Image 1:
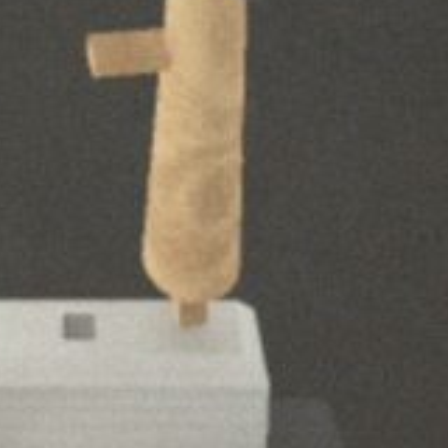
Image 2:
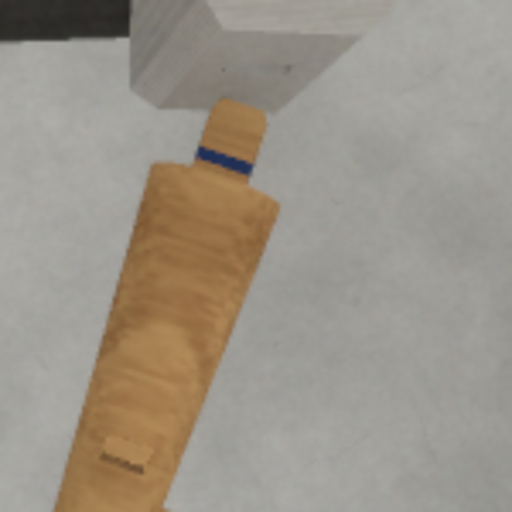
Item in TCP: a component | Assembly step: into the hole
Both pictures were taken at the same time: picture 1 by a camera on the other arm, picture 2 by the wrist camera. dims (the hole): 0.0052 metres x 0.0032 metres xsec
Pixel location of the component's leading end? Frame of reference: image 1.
(187, 313)

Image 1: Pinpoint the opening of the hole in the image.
(80, 326)

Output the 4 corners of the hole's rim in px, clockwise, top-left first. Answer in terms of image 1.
(63, 313), (97, 313), (97, 340), (62, 340)

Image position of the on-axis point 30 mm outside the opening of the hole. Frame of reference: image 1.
(78, 13)

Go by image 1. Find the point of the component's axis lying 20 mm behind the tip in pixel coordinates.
(197, 147)

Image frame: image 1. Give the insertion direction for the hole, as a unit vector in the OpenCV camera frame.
[0.00, 0.95, 0.30]

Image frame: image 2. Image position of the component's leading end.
(242, 107)

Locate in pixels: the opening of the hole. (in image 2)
(258, 68)

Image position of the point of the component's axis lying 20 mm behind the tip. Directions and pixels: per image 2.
(165, 334)

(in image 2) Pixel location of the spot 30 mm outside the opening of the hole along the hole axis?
(262, 461)

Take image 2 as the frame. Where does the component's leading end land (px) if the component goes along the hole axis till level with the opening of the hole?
(242, 98)

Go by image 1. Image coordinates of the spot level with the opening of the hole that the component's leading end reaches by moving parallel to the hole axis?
(187, 320)

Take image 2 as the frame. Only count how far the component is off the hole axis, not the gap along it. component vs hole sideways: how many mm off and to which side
1.3 mm, left

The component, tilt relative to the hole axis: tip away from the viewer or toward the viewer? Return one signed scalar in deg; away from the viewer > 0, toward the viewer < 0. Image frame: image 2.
4

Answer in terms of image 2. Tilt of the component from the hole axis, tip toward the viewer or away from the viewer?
away

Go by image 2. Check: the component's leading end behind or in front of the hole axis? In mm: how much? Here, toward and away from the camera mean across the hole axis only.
behind, 9.9 mm

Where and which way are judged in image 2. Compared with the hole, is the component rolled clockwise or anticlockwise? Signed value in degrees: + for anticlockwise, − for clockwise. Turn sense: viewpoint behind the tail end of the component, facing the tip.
8

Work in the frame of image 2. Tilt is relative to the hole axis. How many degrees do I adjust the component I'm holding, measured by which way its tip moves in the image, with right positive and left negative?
-18°

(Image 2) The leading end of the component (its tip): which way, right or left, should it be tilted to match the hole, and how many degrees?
Left, 18°

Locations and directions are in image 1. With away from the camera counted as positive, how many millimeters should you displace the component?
-1.3 mm
